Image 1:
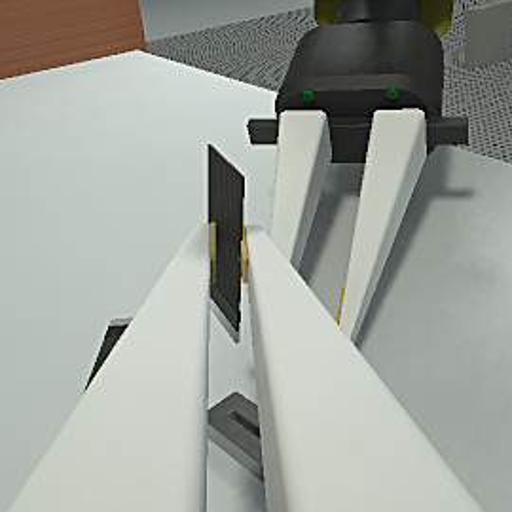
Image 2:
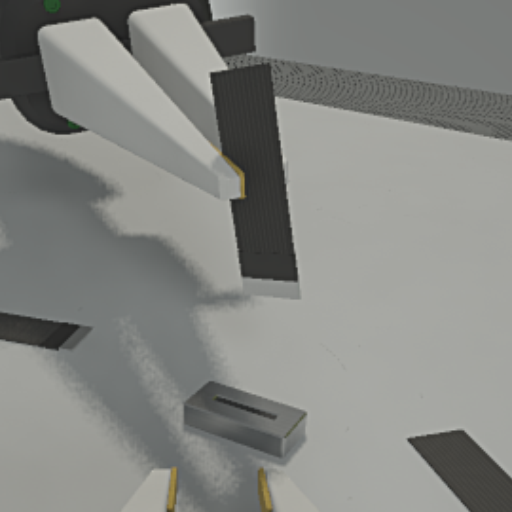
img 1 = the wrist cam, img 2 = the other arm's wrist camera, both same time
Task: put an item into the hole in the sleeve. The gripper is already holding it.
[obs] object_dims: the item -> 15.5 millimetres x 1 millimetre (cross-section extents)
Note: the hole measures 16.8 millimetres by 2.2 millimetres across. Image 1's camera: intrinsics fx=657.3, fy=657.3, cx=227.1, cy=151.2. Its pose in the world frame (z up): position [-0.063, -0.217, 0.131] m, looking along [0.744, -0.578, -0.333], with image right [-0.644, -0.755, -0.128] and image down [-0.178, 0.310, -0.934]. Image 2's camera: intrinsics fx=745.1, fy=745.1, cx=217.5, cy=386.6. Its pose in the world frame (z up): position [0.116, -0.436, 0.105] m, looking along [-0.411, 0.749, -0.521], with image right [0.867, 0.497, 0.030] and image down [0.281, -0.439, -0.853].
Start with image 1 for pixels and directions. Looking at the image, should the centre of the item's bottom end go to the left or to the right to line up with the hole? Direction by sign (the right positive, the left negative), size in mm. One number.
+3.4
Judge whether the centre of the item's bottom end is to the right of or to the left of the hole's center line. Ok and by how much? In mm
3.4 mm left
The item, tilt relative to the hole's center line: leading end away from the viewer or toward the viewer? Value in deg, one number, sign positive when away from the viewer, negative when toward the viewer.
+11.3
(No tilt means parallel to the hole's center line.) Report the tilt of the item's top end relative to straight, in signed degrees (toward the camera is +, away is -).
+11.3°
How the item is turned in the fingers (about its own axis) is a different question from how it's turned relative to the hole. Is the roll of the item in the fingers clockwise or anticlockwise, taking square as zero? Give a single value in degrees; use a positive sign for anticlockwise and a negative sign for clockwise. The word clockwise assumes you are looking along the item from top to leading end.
+28.1
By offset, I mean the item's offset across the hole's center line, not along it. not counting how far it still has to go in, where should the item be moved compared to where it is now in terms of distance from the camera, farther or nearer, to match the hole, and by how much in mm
nearer, 3.3 mm
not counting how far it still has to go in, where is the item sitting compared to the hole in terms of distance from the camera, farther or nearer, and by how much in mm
farther, 3.3 mm
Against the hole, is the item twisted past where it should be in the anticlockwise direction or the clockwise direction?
clockwise
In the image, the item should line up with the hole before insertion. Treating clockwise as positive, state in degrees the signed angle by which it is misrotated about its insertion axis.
+12.2°
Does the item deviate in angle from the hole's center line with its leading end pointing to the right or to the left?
left
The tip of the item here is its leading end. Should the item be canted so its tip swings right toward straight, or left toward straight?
Right
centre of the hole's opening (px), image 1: (251, 426)
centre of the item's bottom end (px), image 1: (222, 322)
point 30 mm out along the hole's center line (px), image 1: (237, 329)
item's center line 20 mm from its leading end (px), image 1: (223, 259)
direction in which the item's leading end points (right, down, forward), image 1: [-0.02, 0.86, 0.50]
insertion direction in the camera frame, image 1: [0.13, 0.93, 0.33]
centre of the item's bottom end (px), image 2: (271, 296)
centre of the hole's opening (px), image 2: (245, 406)
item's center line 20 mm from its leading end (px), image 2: (258, 206)
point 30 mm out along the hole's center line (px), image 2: (251, 294)
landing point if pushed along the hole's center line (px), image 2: (263, 410)
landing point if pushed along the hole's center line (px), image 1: (237, 420)
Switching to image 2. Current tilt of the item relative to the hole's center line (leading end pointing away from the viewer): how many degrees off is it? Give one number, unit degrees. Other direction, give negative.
-6.4
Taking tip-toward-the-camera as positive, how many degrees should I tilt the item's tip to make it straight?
-6.4 degrees
